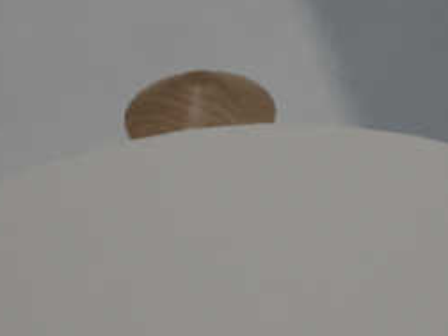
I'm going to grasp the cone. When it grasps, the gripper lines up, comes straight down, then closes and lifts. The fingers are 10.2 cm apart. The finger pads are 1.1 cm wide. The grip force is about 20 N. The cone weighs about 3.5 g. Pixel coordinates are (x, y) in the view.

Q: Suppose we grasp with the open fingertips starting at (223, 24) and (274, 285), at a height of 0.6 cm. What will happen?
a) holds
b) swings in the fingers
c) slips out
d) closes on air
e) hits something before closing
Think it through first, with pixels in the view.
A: Way in: clear.
The fingers overlap it by 0.5 cm from their tips.
They meet a corner or a slope.
That's too steep for friction to hold.
Answer: c
